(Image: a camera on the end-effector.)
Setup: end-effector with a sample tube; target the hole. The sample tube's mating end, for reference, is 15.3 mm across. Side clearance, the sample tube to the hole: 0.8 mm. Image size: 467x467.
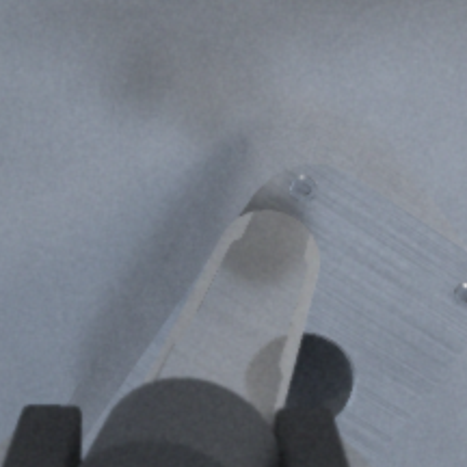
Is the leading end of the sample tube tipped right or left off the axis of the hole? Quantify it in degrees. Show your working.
Leading end at [268, 257]
50 mm back along its center line: [207, 414]
If it were straight, that would be at [300, 412]
The difference has a component of 91.8 px left
At about 9.38 px/mm, that's 91.8 / 9.38 = 9.8 mm
Its rear end leans asin(9.8 / 50) = 11° that way, so its leading end points right
Final answer: 11° right
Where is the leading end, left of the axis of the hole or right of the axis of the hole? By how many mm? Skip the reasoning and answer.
0.7 mm left
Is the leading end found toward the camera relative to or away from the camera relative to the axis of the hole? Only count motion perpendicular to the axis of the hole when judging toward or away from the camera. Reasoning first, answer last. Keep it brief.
Leading end at [268, 257], hole at [300, 385]
Gap along the axis ≈ 3.8 mm
Pushed straight in, it lands at [267, 249]
Its miss has a component of 139.4 px toward the camera
Scale that way ≈ 5.98 px/mm
Offset = 139.4 / 5.98 = 23.3 mm
Final answer: toward
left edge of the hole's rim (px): [247, 395]
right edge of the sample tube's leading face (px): [314, 250]
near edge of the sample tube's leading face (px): [259, 213]
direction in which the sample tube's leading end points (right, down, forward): [0.15, -0.37, 0.92]
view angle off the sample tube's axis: 21°
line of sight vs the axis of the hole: 26°
